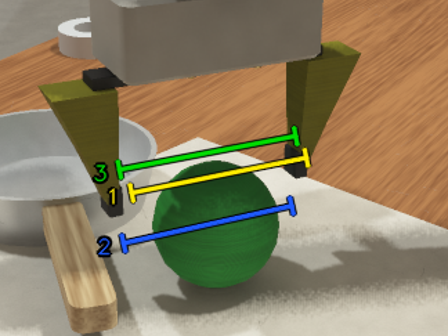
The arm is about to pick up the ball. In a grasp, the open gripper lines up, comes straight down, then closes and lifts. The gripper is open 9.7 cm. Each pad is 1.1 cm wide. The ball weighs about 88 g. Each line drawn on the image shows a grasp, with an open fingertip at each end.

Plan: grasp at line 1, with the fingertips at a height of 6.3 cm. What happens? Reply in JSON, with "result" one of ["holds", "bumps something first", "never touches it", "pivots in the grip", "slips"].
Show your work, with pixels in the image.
Open fingertips: [131, 192] and [306, 157]
Way in: clear.
The fingers overlap it by 0.3 cm from their tips.
They meet a corner or a slope.
That's too steep for friction to hold.
Answer: {"result": "slips"}
